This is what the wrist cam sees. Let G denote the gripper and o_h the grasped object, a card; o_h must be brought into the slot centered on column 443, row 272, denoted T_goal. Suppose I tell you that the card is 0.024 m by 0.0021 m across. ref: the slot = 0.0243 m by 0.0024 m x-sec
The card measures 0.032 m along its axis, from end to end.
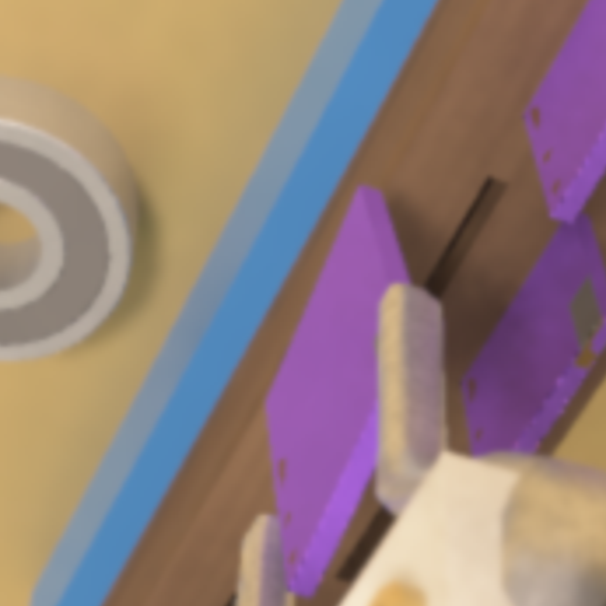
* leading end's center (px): (321, 298)
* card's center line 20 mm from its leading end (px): (342, 401)
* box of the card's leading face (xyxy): [265, 183, 380, 407]
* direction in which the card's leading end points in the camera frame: [-0.05, -0.25, 0.97]
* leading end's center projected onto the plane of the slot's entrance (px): (319, 221)
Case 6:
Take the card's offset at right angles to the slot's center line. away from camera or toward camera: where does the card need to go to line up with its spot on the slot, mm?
away from camera, 7.6 mm
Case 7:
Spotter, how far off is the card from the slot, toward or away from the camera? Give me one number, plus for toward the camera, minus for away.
+7.6 mm
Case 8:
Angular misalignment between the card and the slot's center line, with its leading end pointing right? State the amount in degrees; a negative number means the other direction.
-5
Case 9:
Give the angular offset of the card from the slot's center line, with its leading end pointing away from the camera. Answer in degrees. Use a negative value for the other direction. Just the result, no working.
8
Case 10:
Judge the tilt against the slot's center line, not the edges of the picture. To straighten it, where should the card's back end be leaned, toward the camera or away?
It should be leaned away from the camera.
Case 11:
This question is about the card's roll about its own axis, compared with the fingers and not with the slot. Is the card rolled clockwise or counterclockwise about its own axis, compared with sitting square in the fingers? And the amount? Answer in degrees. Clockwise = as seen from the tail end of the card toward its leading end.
0°
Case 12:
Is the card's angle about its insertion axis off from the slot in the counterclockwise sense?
Yes.
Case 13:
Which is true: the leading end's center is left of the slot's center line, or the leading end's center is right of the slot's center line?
left
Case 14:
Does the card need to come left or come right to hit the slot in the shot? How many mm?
Right, 12.1 mm
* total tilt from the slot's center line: 9°
